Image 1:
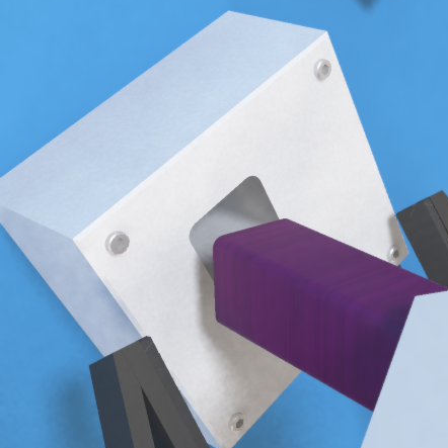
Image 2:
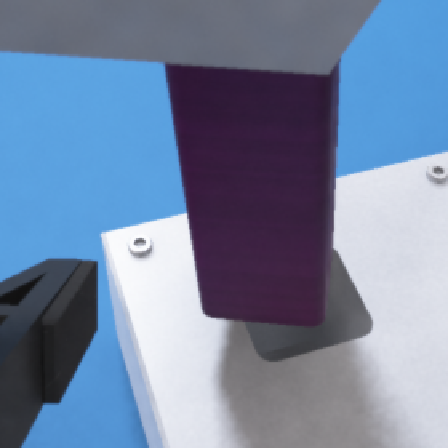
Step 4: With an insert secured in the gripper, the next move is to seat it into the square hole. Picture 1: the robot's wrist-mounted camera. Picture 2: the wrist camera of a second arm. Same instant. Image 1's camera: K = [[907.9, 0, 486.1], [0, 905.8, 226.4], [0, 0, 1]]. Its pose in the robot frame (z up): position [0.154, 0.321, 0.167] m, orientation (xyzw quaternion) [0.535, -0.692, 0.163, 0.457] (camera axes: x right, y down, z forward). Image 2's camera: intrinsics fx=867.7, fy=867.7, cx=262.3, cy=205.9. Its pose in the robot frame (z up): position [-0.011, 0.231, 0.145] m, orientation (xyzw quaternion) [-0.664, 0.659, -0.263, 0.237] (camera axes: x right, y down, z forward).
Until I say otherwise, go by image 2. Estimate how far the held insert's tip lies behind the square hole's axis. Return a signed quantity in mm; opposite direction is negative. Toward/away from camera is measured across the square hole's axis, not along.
-2.7

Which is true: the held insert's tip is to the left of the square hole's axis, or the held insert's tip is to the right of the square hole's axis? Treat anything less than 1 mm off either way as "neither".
Left

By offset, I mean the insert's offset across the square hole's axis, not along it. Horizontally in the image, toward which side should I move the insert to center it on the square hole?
The right.

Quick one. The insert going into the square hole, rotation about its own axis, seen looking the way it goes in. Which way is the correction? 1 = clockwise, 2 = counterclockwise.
2

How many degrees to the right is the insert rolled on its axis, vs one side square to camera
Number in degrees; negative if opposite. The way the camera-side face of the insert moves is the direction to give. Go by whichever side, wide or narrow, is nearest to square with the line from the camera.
-9.6

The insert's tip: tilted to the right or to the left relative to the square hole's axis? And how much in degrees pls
4.2 degrees right

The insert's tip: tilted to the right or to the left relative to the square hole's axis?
Right
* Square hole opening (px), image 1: [240, 235]
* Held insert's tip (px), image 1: [254, 270]
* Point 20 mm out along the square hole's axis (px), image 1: [310, 264]
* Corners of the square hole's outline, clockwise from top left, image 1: [184, 232], [255, 170], [289, 238], [224, 300]
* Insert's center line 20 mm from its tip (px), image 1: [323, 304]
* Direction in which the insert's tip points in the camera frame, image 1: [-0.76, -0.28, 0.59]
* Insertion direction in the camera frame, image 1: [-0.81, -0.26, 0.53]
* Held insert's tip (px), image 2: [269, 272]
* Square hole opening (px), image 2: [298, 299]
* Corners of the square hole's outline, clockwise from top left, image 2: [222, 268], [331, 240], [379, 332], [261, 366]
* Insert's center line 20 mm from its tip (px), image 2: [264, 179]
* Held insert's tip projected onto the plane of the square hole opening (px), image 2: [266, 310]
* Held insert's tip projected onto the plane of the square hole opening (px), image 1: [221, 255]

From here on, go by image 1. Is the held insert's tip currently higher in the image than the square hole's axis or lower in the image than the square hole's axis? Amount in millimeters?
5.1 mm lower

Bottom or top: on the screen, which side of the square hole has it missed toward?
bottom

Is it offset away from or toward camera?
Toward

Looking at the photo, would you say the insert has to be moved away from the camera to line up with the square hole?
Yes
